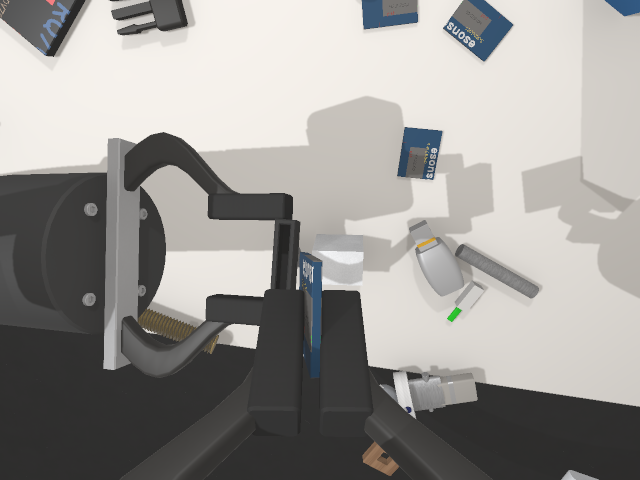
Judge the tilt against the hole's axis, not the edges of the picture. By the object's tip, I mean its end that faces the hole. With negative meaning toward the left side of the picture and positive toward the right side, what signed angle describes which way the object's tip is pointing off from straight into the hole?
-7.7°
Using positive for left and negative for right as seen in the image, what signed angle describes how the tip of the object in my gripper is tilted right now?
7.7°
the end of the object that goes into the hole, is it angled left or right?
left
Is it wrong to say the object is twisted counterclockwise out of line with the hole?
No
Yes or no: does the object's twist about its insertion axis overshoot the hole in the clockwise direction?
No
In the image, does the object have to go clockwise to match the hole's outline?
Yes.
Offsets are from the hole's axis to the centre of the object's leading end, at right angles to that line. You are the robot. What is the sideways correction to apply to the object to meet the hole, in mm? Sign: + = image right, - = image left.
-7.2 mm
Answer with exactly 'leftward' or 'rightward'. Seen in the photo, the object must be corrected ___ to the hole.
leftward
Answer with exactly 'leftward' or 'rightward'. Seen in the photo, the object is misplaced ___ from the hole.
rightward
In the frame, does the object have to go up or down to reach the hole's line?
It has to go up in the frame.
